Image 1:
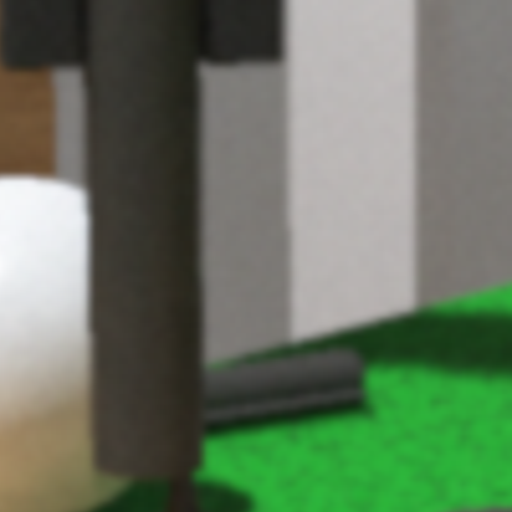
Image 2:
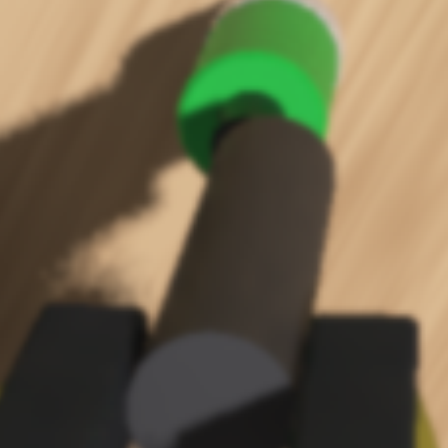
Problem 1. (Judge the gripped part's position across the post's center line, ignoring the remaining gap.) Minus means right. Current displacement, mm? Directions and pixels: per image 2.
-3 mm
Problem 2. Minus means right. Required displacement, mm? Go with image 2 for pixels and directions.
3 mm
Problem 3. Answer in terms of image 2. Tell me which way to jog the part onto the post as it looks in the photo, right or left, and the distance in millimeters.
Left, 3 millimeters
